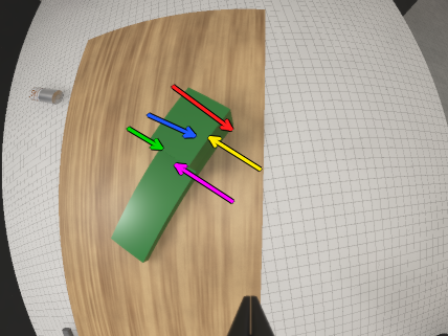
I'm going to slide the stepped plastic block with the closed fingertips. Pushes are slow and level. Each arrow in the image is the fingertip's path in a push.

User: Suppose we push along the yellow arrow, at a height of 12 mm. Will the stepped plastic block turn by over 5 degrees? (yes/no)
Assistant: yes
